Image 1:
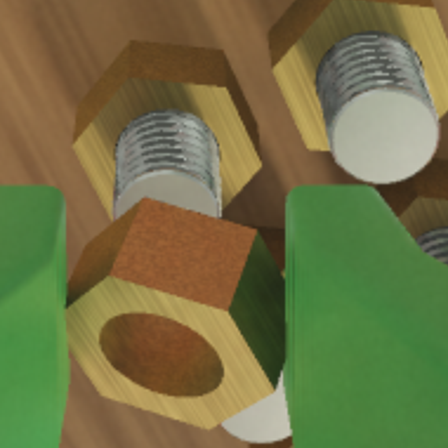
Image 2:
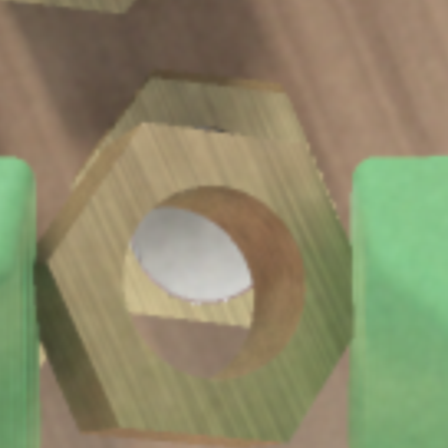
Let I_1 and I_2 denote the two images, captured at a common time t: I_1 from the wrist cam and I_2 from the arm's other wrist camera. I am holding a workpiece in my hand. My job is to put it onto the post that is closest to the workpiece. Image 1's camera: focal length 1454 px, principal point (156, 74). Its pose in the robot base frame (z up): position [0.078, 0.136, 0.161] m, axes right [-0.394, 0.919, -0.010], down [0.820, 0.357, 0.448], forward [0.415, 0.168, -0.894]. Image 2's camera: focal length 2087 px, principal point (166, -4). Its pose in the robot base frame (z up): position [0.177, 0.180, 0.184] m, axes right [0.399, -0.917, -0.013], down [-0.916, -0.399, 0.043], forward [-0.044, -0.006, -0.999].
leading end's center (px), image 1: (193, 274)
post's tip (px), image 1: (166, 217)
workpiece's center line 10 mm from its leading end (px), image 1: (161, 354)
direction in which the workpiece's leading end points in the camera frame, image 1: [0.31, -0.65, 0.69]
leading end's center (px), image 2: (168, 297)
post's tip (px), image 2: (206, 228)
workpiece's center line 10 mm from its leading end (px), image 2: (214, 281)
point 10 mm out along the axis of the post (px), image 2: (206, 250)
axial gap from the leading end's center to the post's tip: 14.4 mm
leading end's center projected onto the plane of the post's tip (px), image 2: (171, 261)
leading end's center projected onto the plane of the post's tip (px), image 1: (191, 197)

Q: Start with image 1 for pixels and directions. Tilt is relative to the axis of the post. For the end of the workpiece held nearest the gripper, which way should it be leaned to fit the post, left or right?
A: right

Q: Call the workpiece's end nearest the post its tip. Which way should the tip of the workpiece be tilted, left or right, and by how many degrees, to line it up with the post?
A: Left, 18 degrees

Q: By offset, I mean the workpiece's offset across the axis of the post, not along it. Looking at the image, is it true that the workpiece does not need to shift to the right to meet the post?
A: Yes

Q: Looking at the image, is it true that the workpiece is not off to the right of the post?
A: No

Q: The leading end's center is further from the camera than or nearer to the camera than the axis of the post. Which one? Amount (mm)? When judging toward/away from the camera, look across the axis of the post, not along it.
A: nearer, 2.5 mm

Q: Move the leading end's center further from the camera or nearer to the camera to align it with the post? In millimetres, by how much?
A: further, 2.5 mm

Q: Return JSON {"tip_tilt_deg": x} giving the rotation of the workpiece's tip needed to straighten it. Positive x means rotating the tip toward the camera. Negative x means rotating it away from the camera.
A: {"tip_tilt_deg": -16}
